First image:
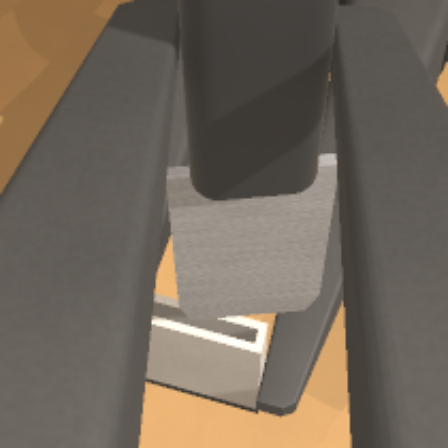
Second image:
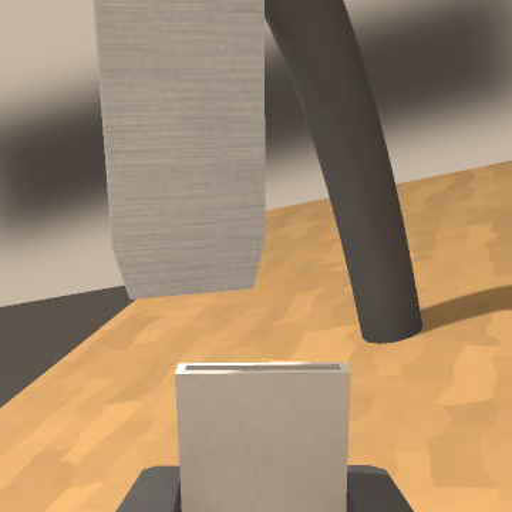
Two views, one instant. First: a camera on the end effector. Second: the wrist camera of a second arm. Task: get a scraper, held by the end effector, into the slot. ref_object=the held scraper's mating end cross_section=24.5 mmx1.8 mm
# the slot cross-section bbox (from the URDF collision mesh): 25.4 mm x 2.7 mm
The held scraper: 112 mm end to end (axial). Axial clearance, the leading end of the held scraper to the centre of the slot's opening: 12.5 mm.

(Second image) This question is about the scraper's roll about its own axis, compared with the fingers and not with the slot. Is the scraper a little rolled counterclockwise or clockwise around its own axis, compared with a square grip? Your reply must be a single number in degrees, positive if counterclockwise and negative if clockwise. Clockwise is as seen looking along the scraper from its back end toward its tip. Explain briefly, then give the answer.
Across its tip, its midline runs from [130, 299] to [252, 288]
Square in the fingers, that would run from [129, 297] to [254, 289]
So it's rolled about 8° counterclockwise
=> 8
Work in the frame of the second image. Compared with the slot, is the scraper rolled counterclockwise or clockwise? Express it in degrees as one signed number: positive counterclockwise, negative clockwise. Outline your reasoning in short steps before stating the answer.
Across its tip, its midline runs from [130, 299] to [252, 288]
Matched to the slot, that would run from [129, 294] to [255, 292]
So it's rolled about 20° counterclockwise
=> 20
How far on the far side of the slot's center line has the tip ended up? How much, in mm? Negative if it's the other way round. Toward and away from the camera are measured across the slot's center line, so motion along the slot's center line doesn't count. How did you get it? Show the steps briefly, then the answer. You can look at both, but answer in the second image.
The second image: tip at [192, 293], slot at [262, 367]
The first image: tip at [248, 312], slot at [191, 318]
Let g be the gap along the axis, d the offset away from the second image's camera, and s the offset to the right in the second image
s ≈ -11.1 mm
In the second image it looks 12.0 mm out along the axis: 0.95 g + 0.31 d + 0.02 s = 12.0
In the first image it looks 0.1 mm out along the axis: 0.34 g - 0.9 d + 0.28 s = 0.1
Solving: g = 12.5 mm, d = 1.2 mm
=> 1.2
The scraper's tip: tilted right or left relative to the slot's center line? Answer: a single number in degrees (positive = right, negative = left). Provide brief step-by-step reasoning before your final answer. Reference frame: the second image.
Tip at [192, 293]
30 mm back along its center line: [184, 92]
If it were straight, that would be at [184, 92]
The difference has a component of 0.0 px right
At about 6.79 px/mm, that's 0.0 / 6.79 = 0.0 mm
Its back end leans asin(0.0 / 30) = 0° that way
=> 0
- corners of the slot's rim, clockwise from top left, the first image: [130, 294], [258, 329], [255, 343], [125, 308]
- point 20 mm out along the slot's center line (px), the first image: [188, 277]
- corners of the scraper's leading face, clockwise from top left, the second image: [129, 298], [251, 287], [252, 288], [130, 299]
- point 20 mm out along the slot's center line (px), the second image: [261, 245]
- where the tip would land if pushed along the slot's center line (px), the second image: [195, 367]
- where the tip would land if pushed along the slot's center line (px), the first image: [247, 337]
